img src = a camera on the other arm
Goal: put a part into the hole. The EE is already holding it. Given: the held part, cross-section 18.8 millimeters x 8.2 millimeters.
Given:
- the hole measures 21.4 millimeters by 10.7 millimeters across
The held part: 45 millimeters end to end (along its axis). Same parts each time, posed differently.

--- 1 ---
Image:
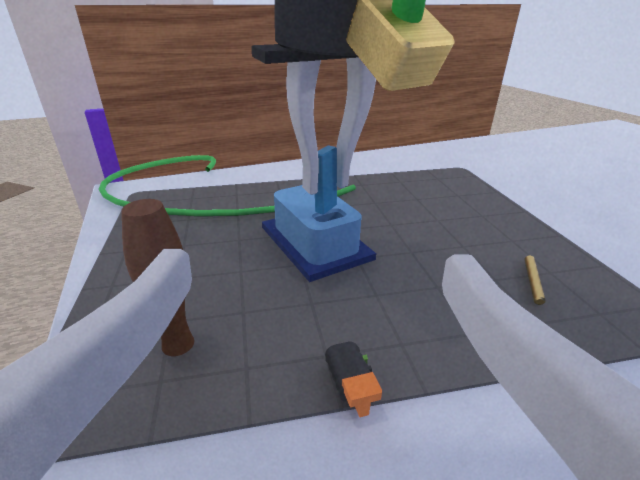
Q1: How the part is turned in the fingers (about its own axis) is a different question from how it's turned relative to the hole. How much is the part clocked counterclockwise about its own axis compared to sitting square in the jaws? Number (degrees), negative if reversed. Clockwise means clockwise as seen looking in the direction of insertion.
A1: 26
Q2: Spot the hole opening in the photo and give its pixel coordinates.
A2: (329, 215)

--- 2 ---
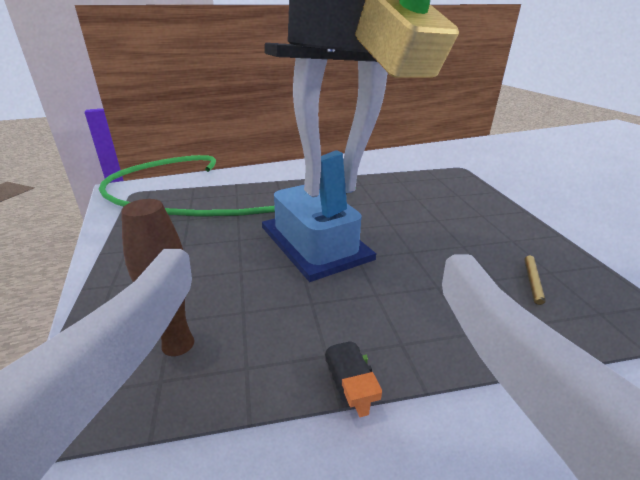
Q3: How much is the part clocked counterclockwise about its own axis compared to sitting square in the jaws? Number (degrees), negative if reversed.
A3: 8
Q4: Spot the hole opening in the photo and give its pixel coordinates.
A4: (329, 215)

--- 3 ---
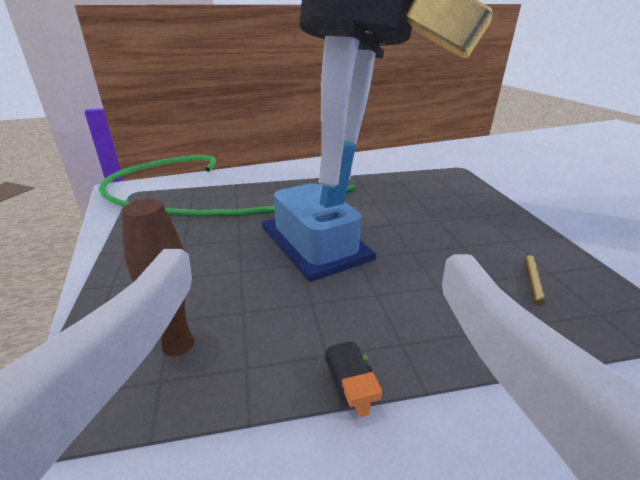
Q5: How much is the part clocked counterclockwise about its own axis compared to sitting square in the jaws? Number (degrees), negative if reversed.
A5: -27
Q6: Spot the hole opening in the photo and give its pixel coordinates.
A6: (329, 215)

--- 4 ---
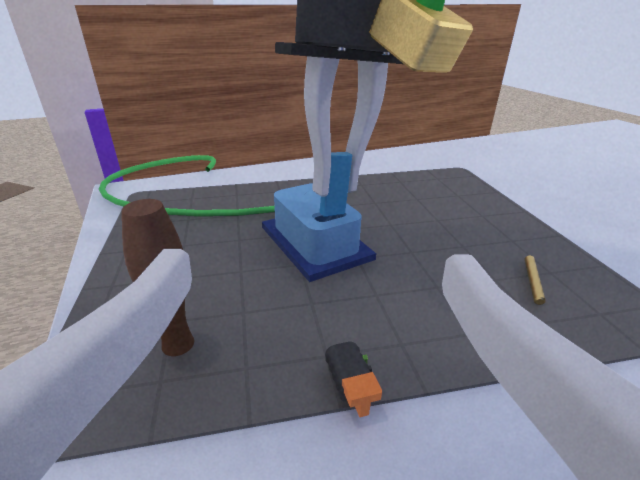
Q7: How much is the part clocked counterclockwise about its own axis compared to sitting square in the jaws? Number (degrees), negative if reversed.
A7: -6
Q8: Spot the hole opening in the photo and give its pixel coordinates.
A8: (329, 215)

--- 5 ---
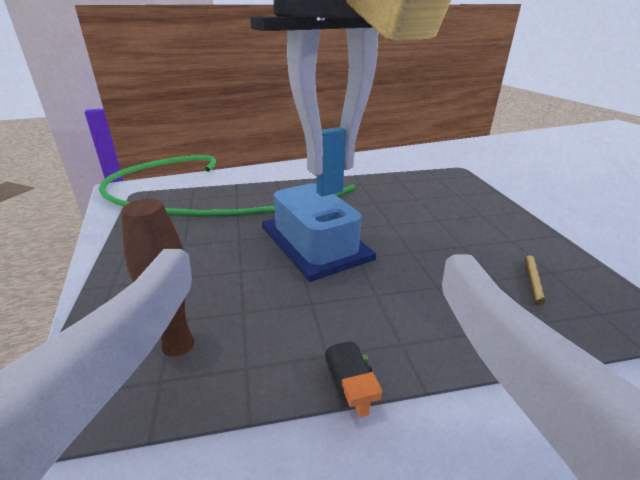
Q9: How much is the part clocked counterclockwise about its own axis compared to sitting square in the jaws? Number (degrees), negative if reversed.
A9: 0
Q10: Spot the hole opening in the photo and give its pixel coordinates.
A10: (329, 215)

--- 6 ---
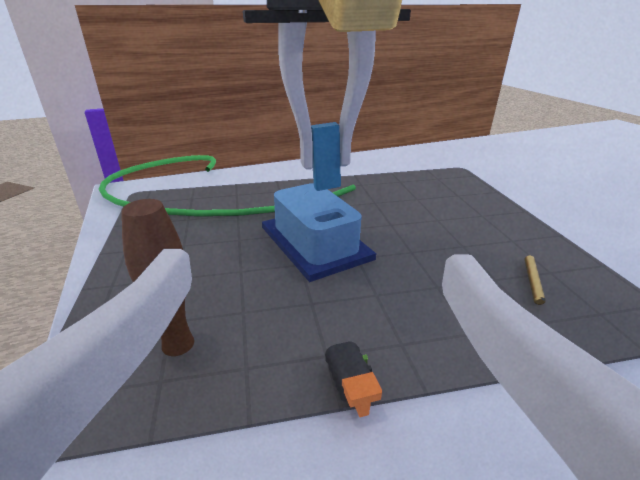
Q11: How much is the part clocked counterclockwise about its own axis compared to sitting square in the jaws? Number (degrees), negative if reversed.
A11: 3
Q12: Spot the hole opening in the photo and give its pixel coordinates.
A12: (329, 215)

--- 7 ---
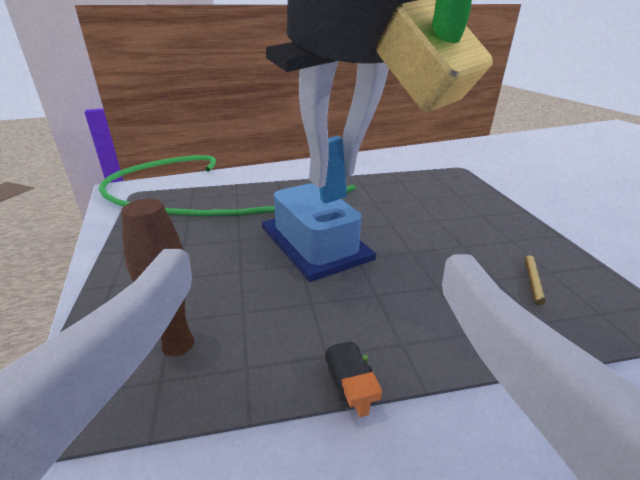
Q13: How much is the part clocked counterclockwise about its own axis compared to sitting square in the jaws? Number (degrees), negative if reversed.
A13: -12
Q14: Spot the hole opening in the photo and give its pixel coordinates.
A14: (329, 215)
